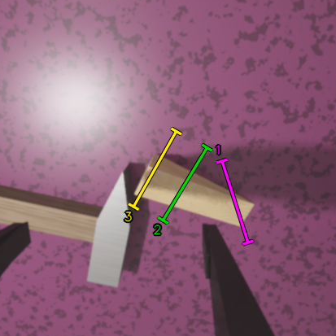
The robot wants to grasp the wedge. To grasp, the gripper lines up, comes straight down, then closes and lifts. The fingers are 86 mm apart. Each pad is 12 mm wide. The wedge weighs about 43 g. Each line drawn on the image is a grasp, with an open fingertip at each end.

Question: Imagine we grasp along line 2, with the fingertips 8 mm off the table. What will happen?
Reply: It's held firmly, and lifts cleanly.
